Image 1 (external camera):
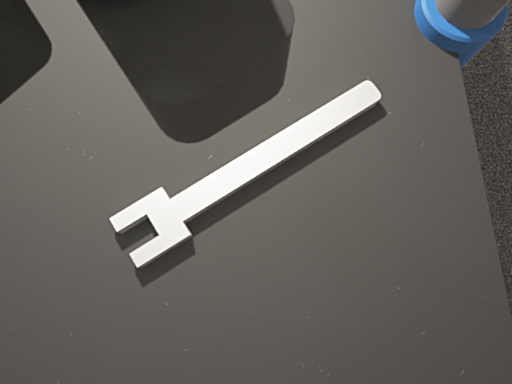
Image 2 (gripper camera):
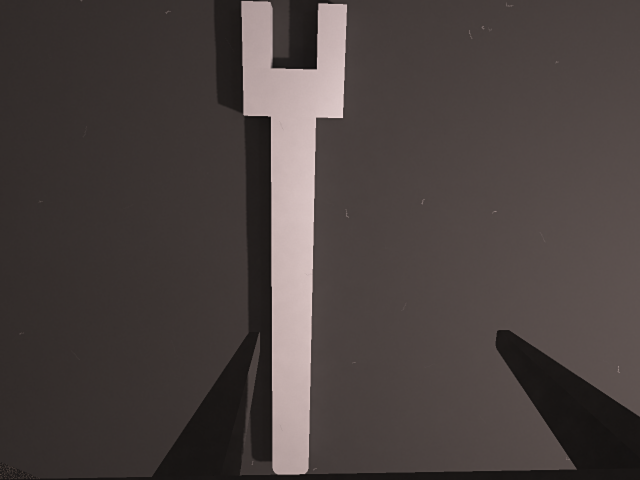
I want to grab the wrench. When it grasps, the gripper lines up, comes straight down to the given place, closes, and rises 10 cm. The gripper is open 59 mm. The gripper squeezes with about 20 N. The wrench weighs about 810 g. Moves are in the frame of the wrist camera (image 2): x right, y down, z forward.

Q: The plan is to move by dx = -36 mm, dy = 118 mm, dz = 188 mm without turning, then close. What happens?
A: It swings in the fingers, since they grip too far from its center of mass.

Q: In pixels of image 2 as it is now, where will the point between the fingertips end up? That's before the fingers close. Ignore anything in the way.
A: (287, 454)

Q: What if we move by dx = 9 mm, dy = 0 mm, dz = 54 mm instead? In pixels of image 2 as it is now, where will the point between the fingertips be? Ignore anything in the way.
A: (384, 306)

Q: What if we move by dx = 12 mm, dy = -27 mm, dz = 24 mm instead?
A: (409, 231)

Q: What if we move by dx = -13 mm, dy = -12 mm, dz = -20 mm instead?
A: (327, 301)

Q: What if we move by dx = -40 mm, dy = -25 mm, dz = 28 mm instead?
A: (236, 238)

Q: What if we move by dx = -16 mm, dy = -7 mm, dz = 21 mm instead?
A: (314, 299)

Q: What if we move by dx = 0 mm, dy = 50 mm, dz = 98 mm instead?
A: (351, 401)

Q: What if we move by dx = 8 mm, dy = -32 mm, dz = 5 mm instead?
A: (406, 210)
